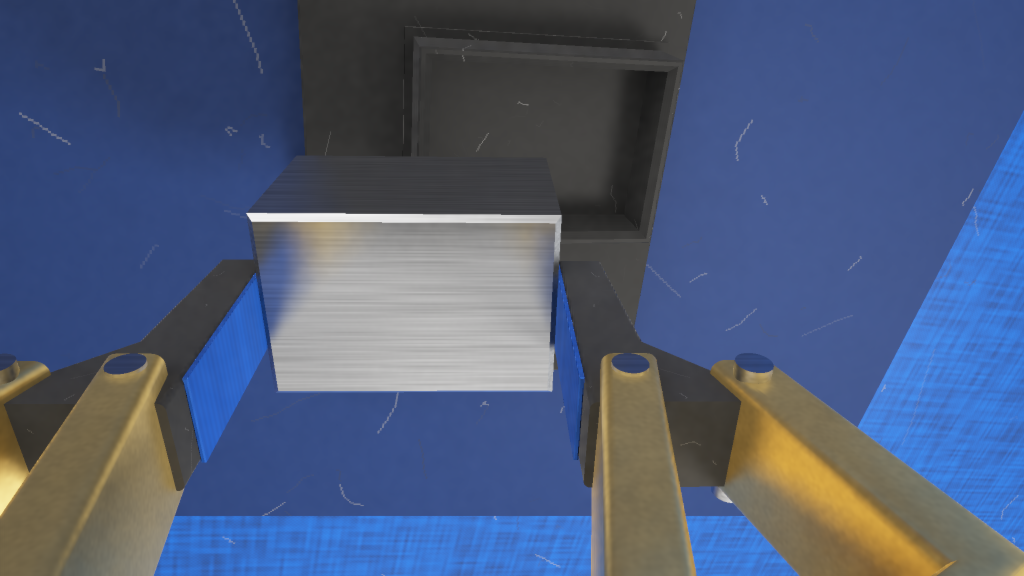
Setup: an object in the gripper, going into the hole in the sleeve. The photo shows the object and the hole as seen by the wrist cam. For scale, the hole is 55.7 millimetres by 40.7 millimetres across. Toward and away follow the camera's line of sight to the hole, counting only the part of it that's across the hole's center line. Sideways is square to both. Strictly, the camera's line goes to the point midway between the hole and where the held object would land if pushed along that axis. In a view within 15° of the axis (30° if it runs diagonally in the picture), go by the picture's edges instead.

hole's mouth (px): [546, 155]
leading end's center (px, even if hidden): [425, 233]
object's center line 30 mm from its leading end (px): [411, 301]
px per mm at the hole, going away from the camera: 3.9
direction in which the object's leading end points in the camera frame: [-0.03, -0.45, 0.89]
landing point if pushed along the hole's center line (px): [414, 192]
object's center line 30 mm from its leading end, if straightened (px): [445, 304]
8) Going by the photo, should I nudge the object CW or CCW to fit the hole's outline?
Nudge it 4° CW.
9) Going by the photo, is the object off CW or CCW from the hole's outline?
It's off 4° CCW.
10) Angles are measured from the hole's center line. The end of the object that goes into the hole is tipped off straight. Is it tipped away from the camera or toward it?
away
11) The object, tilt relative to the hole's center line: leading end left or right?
right
